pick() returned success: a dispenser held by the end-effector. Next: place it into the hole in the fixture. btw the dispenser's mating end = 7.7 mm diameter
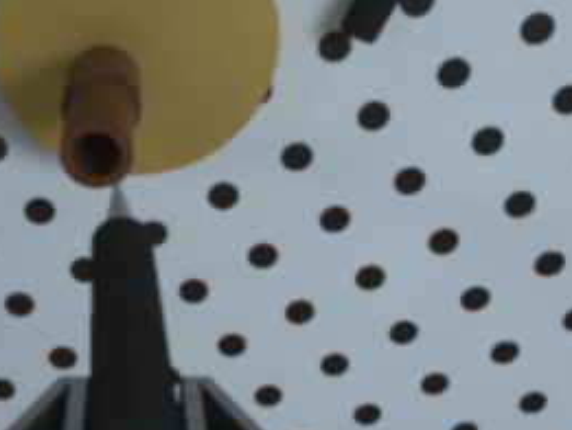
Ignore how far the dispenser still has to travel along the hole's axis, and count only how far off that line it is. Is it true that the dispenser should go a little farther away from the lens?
No
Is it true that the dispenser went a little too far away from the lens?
Yes
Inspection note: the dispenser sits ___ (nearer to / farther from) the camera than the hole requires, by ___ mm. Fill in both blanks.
Farther from, 3.2 mm
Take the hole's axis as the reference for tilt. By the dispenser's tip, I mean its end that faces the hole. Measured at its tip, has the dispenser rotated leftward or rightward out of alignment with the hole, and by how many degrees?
Leftward, 2.7°
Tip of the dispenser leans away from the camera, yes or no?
Yes
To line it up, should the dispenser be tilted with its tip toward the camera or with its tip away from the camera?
Tilt it 4.8° with its tip toward the camera.
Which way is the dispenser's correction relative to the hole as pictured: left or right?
Left
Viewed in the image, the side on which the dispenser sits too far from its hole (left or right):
Right
